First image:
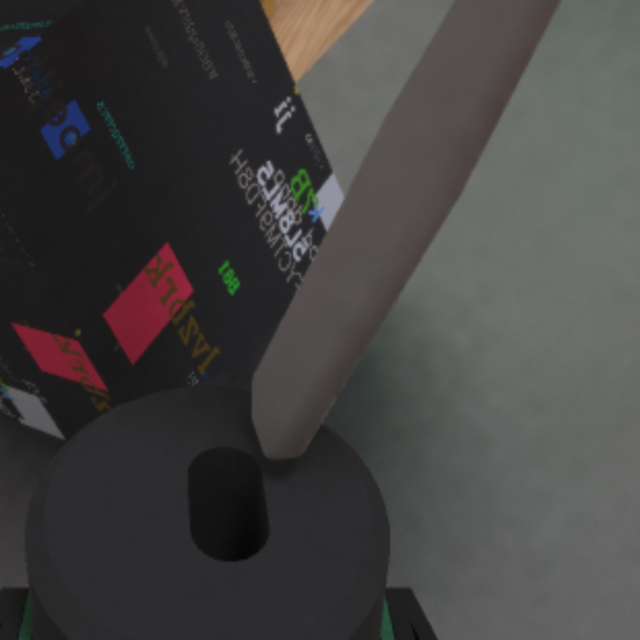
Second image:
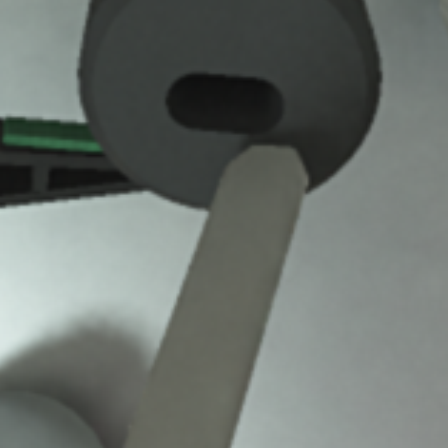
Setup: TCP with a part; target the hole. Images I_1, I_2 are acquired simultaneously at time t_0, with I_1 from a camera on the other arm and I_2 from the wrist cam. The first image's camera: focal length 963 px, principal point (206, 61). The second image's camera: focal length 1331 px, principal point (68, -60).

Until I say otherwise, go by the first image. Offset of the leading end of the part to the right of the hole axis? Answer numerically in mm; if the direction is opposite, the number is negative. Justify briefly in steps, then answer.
Leading end at (266, 433), hole at (227, 500)
Gap along the axis ≈ 2.5 mm
Pushed straight in, it lands at (266, 451)
Its miss has a component of 37.3 px to the right
Scale that way ≈ 9.71 px/mm
Offset = 37.3 / 9.71 = 3.8 mm
So: 3.8
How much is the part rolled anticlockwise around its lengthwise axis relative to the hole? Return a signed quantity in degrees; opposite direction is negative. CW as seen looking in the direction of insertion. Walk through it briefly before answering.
Across its leading end, its midline runs from (257, 434) to (276, 432)
Matched to the hole, that would run from (256, 432) to (276, 434)
So it's rolled about 14° anticlockwise
So: 14
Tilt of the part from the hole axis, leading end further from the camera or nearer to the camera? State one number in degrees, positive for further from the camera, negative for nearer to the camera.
13
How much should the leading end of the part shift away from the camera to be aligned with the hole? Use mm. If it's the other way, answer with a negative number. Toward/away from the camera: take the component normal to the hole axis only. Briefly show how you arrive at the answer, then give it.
The first image: leading end at (266, 433), hole at (227, 500)
The second image: leading end at (273, 153), hole at (224, 104)
Let g be the gap along the axis, d the offset away from the first image's camera, and s the offset to the right in the first image
s ≈ 3.8 mm
In the first image it looks 6.5 mm out along the axis: 0.68 g + 0.74 d - 0.02 s = 6.5
In the second image it looks 5.5 mm across the axis (right is positive): 0.97 d - 0.25 s = 5.5
Solving: g = 2.4 mm, d = 6.6 mm
So: -6.6
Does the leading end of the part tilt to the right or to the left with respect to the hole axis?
left
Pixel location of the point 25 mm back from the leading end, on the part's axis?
(351, 281)
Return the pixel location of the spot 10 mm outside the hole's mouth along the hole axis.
(228, 423)
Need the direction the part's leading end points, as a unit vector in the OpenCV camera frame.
[-0.27, 0.77, 0.57]
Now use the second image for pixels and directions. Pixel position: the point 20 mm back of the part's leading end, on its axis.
(232, 277)
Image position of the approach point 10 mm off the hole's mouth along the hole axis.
(226, 145)
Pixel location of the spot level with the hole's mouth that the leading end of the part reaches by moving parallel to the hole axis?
(272, 142)
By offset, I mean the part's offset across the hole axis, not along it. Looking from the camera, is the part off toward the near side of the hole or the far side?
Far side
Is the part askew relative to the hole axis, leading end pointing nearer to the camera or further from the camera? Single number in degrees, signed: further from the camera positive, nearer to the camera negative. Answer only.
-12
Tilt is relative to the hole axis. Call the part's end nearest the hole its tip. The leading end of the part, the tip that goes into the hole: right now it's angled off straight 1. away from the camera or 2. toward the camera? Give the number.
2
